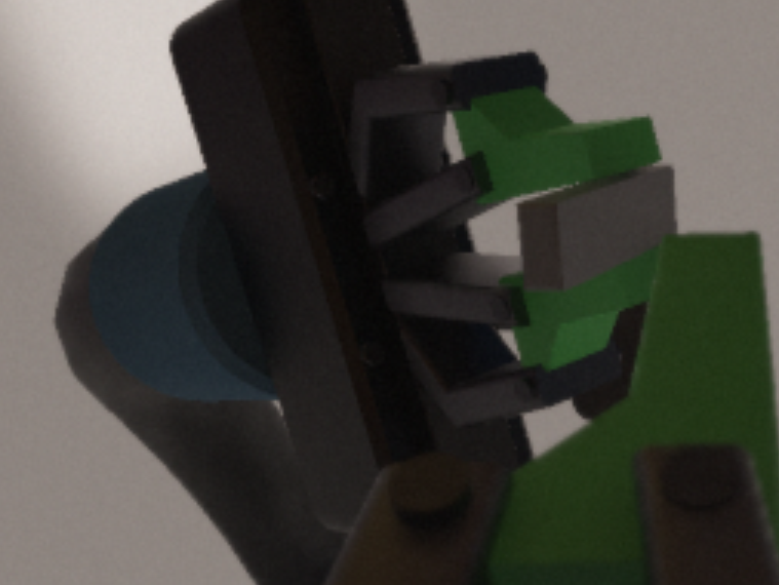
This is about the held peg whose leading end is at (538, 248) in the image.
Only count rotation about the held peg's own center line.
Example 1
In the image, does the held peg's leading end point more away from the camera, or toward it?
toward

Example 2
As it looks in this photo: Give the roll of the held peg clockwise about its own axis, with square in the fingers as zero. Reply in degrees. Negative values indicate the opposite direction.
12

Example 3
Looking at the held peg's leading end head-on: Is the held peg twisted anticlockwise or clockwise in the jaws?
clockwise

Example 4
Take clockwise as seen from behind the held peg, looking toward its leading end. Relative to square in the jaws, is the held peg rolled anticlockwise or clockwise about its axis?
anticlockwise
